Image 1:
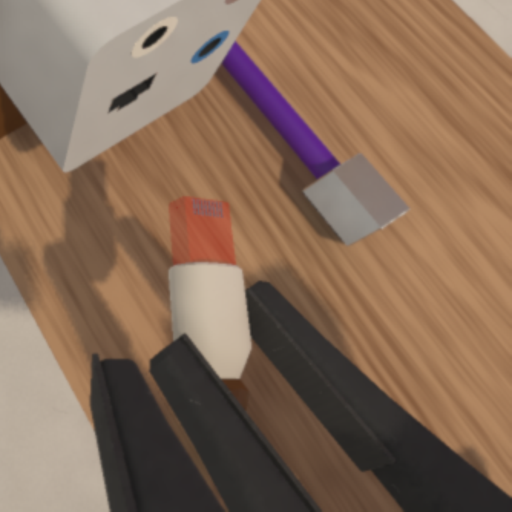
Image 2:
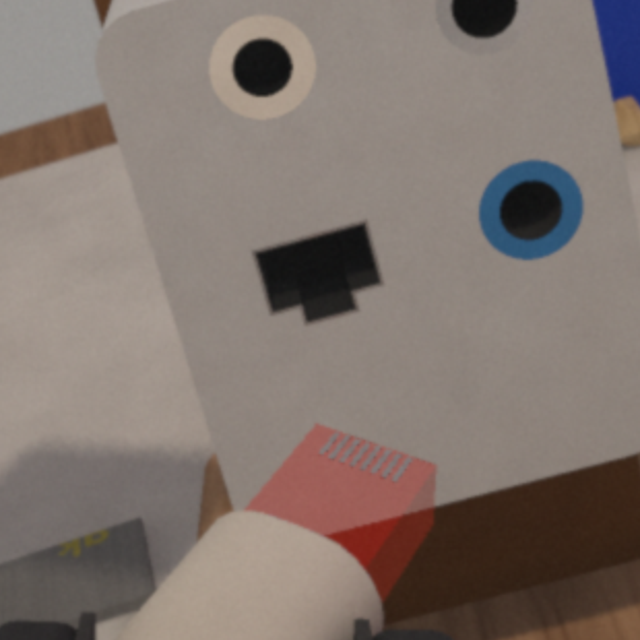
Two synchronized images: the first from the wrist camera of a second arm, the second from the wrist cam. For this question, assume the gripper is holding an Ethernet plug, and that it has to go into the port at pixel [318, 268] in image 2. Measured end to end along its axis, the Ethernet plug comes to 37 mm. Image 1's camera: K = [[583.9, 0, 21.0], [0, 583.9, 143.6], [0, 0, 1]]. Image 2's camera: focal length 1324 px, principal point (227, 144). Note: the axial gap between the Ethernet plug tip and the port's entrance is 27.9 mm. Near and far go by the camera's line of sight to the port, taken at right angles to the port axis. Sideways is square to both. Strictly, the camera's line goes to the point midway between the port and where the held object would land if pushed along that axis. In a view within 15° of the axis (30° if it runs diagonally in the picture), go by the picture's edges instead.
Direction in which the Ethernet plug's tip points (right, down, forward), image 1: [0.02, -0.92, 0.38]
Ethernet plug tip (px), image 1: (198, 202)
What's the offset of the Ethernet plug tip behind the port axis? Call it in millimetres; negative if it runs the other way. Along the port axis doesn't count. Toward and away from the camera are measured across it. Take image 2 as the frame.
9.1
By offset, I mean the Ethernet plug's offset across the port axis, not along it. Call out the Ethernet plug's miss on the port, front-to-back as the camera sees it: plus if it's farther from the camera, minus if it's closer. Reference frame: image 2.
+9.1 mm
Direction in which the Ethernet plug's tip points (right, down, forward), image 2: [0.51, -0.39, 0.77]
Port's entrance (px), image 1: (131, 93)
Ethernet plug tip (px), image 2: (375, 471)
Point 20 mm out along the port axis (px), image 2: (338, 345)
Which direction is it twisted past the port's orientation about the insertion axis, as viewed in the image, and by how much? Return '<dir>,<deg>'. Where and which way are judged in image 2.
clockwise,17
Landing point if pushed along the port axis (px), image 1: (125, 110)
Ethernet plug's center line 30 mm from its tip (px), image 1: (211, 339)
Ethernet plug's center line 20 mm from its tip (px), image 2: (265, 620)
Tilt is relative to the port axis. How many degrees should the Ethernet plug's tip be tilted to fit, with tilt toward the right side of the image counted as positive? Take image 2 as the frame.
-34°
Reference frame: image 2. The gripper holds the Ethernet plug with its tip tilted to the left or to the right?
The tip is tilted to the right.
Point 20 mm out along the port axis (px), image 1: (186, 161)
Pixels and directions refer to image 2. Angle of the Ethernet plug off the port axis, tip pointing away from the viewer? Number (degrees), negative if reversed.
-1
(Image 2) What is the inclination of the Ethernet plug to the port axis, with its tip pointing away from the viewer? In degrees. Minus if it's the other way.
-1
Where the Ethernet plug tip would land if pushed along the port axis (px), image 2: (340, 342)
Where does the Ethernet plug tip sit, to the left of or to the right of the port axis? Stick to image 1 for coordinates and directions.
Left
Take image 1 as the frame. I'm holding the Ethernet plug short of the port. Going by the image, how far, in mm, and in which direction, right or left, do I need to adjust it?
3.7 mm, right
